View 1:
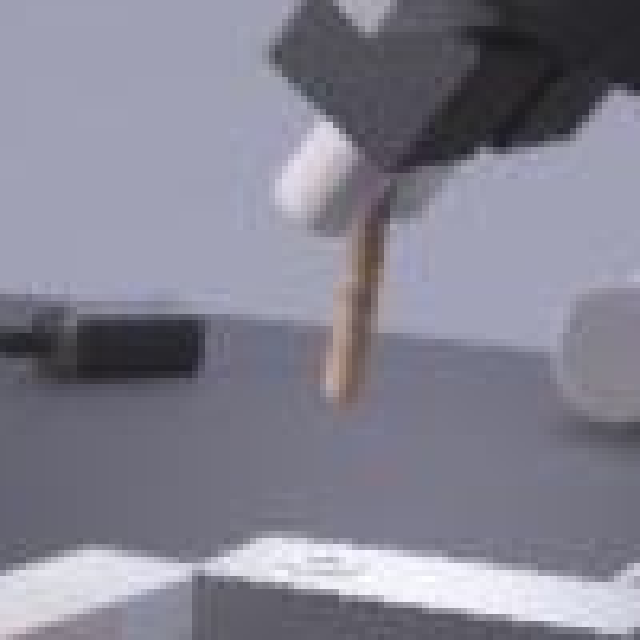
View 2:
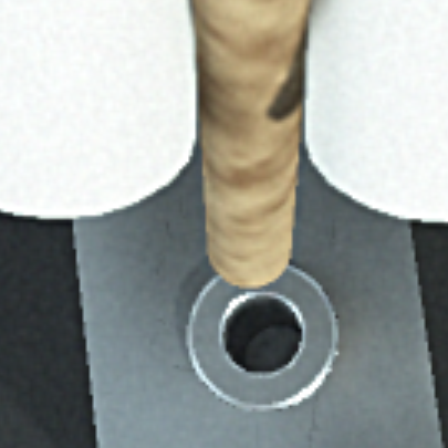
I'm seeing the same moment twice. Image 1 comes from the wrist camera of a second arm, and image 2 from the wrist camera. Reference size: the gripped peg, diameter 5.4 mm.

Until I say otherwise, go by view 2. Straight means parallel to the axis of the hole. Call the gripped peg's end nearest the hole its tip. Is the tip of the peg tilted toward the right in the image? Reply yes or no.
no
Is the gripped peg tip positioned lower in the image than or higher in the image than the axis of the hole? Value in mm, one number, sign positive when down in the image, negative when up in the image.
-2.5
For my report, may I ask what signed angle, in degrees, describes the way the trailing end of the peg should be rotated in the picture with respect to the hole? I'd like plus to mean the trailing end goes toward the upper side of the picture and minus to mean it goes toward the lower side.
-9.2°
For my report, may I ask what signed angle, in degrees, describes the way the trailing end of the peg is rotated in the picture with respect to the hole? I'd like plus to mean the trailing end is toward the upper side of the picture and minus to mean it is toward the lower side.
+9.2°
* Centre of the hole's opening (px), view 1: (323,559)
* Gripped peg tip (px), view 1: (343,398)
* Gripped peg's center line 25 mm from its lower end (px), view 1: (368,232)
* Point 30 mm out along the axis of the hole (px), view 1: (333,358)
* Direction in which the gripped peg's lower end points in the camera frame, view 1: [-0.14, 0.88, 0.46]
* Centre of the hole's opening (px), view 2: (262,334)
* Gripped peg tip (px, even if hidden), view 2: (249,251)
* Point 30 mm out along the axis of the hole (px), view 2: (226,278)
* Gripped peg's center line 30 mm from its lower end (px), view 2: (251,58)
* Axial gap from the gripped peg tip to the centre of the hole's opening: 24.5 mm
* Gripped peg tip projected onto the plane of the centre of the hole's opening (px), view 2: (274,301)
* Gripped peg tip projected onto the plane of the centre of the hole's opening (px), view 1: (335,562)
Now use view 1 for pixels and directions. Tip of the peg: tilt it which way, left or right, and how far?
5.6° to the right
